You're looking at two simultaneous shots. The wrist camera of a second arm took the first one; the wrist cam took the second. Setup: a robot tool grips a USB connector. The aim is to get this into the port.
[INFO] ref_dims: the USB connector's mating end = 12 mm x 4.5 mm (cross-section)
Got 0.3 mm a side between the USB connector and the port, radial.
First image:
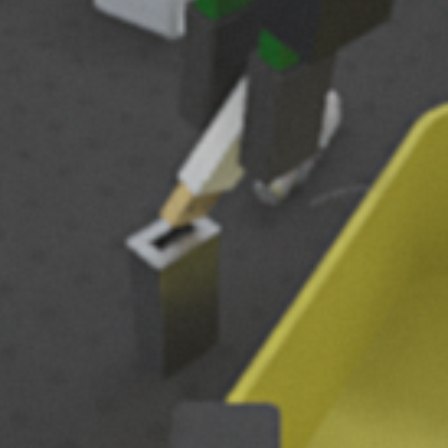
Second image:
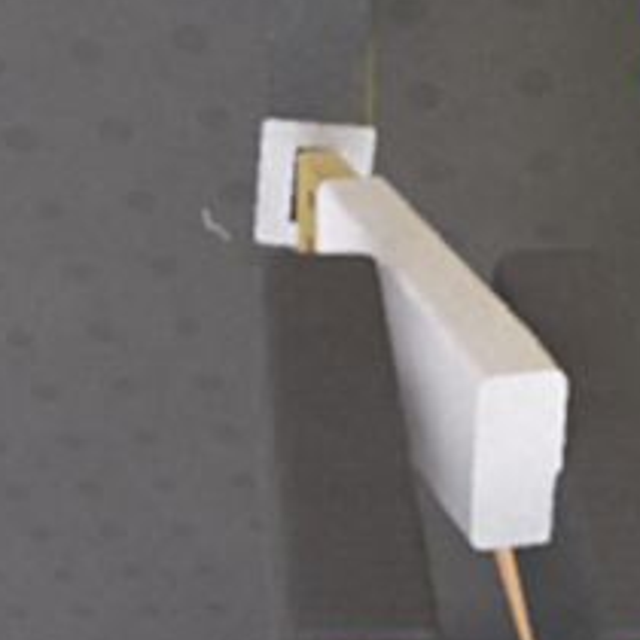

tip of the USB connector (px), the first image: x=181, y=216
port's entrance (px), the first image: x=173, y=235
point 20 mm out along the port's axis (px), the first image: x=170, y=174
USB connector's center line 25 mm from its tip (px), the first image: x=232, y=142
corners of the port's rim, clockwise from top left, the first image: x=146, y=242, x=185, y=217, x=199, y=228, x=160, y=253
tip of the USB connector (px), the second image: x=316, y=201
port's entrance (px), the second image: x=313, y=187
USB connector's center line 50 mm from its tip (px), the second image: x=506, y=446
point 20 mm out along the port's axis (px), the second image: x=309, y=327
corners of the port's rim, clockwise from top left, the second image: x=294, y=146, x=340, y=149, x=330, y=227, x=287, y=223
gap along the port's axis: 4.7 mm
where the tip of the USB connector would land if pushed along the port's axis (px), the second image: x=316, y=171
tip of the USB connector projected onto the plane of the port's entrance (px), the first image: x=182, y=230

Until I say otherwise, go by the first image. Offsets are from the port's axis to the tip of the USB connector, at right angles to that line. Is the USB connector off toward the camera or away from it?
away

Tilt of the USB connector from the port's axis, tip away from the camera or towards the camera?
towards

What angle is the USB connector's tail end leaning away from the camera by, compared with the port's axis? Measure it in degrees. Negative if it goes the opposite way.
+4.0

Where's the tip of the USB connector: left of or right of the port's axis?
right

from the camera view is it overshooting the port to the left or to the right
to the right
